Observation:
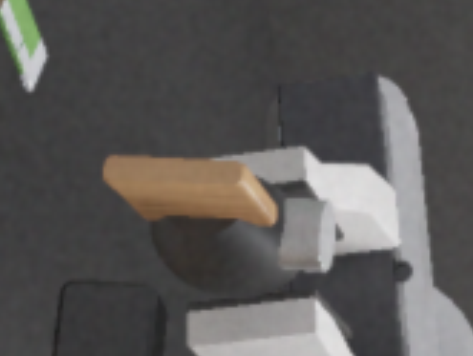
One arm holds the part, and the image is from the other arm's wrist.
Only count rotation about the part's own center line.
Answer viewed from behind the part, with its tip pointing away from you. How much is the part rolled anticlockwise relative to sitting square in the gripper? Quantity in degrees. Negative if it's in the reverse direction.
+10
